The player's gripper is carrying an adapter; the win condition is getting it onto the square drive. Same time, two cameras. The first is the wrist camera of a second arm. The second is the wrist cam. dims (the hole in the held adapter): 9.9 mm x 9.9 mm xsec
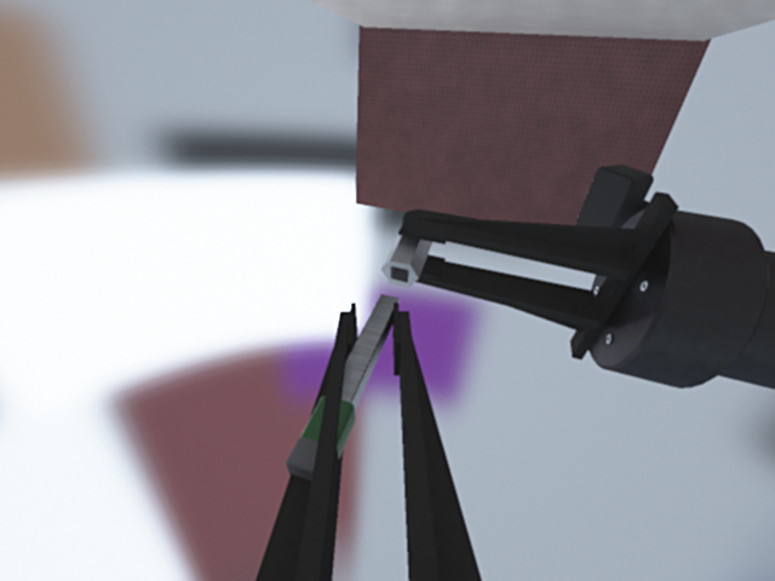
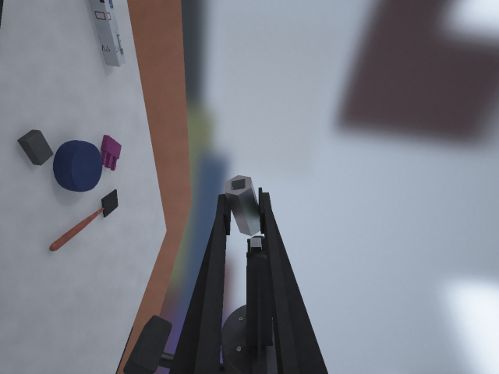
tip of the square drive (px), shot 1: (389, 303)
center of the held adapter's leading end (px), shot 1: (399, 274)
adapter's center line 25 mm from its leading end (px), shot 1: (412, 244)
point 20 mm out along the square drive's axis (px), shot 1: (400, 280)
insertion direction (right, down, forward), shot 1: [-0.30, 0.60, -0.74]
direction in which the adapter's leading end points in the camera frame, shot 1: [-0.32, 0.72, -0.61]
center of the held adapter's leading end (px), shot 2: (251, 225)
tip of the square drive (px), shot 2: (255, 242)
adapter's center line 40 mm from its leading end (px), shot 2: (239, 189)
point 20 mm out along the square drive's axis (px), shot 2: (255, 227)
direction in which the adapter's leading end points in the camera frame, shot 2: [0.21, 0.73, 0.65]
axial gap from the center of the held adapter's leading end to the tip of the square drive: 20.6 mm
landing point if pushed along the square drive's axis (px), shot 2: (251, 241)
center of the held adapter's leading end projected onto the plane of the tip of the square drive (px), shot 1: (388, 297)
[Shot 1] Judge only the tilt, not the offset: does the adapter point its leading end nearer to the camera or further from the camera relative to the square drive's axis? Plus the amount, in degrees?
further, 10°
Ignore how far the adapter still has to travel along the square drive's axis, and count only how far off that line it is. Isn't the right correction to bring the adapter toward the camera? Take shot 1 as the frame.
No
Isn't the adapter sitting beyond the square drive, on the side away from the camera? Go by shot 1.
No
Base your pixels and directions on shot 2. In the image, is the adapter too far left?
Yes
